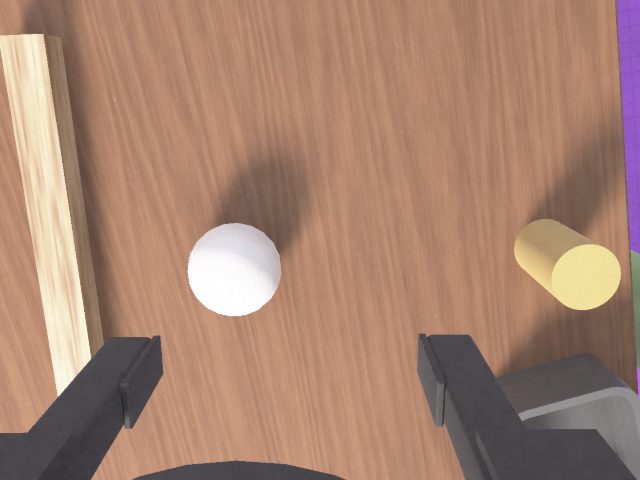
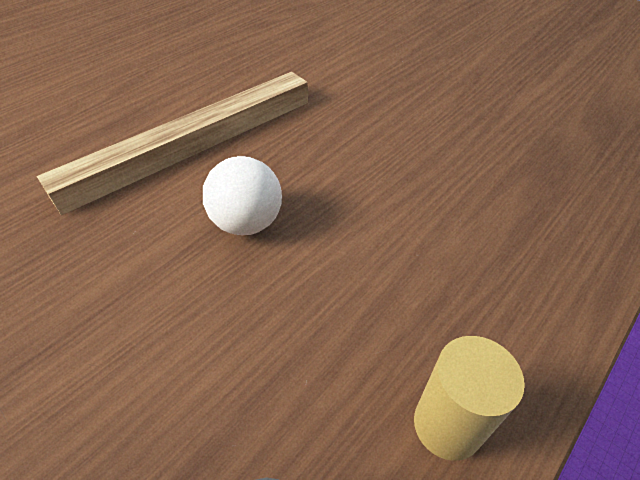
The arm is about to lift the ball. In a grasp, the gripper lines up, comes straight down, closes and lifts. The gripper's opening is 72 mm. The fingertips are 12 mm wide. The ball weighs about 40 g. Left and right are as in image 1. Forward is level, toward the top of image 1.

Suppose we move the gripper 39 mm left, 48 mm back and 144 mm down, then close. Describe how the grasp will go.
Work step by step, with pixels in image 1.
Open fingertips: [166, 320] and [299, 319]
Their height above the table: 36 mm
Way in: clear.
The fingers overlap it by 5 mm from their tips.
They only catch its edge, so the first finger pushes it aside.
Answer: A finger catches its edge, and pushes it aside.

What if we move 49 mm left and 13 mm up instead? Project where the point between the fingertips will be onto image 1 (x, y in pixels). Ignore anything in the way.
[98, 374]

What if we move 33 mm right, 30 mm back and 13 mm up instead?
[409, 475]

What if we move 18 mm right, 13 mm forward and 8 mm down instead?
[352, 300]

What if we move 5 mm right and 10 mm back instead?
[307, 386]
